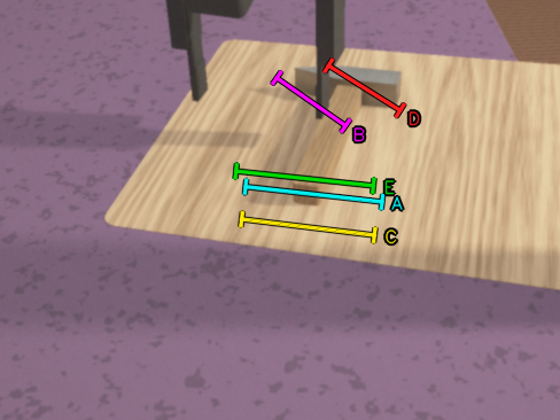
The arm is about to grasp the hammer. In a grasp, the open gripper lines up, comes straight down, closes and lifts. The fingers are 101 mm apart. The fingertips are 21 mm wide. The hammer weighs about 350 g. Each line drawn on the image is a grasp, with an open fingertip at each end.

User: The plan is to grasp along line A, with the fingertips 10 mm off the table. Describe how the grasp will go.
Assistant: It swings in the fingers, since they grip too far from its center of mass.
